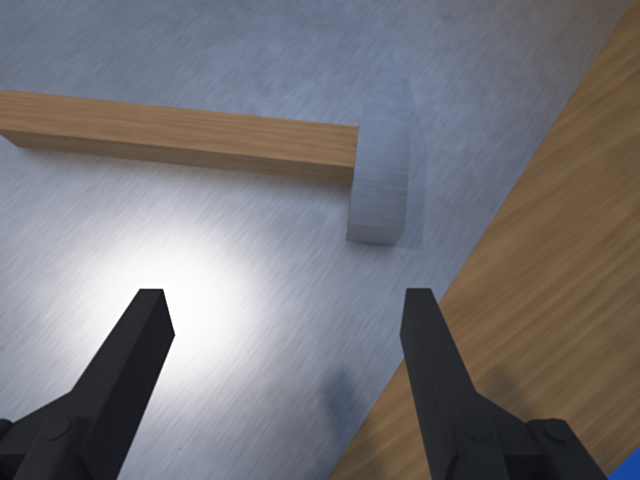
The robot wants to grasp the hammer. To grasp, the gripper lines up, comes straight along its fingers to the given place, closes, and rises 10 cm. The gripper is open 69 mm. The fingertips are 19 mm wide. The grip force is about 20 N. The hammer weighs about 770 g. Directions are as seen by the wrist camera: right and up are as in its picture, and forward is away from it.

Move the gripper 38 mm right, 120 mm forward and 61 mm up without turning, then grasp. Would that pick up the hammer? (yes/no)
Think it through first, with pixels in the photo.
Open fingertips: (308, 172) and (426, 172)
Their height above the table: 22 mm
Way in: clear.
The fingers overlap it by 24 mm from their tips.
Width at the pads: 34 mm
Once gripped, the pads press on it head-on.
Weight: about 770 g
Center of mass: (356, 158)
The pads can hold that.
Answer: yes

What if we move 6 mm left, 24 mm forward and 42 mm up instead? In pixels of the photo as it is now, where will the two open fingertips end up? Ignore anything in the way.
(178, 184) and (372, 184)

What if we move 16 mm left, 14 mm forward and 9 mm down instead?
(138, 333) and (346, 333)
